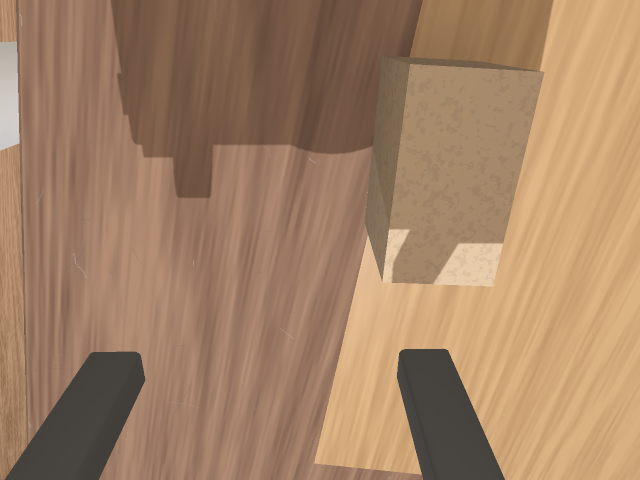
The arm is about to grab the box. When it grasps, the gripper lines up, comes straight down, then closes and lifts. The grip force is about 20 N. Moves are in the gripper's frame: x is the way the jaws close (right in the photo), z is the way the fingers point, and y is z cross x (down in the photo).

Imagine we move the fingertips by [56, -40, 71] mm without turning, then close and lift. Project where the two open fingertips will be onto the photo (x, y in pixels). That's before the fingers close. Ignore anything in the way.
[341, 152] and [518, 152]

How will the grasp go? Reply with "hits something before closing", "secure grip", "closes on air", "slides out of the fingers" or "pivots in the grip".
secure grip

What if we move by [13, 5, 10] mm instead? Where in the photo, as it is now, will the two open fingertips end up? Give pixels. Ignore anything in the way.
[203, 355] and [432, 353]

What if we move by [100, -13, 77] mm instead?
[447, 213] and [607, 213]

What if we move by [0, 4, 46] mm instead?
[188, 289] and [373, 288]
